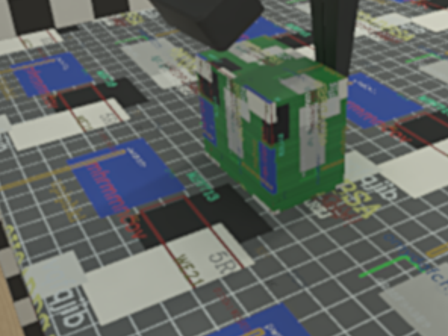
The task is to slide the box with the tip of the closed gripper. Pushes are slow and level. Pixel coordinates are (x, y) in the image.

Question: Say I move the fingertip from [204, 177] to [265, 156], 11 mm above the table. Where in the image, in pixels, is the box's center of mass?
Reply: [269, 119]

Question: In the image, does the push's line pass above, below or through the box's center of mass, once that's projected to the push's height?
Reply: Through it

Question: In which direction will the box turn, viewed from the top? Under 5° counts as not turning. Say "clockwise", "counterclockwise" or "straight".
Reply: straight
